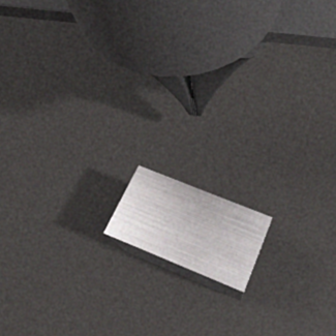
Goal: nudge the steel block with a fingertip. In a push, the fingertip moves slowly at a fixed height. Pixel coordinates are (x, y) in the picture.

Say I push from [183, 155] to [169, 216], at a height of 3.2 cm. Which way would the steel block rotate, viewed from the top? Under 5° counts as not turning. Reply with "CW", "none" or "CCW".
CCW

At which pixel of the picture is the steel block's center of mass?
[192, 236]
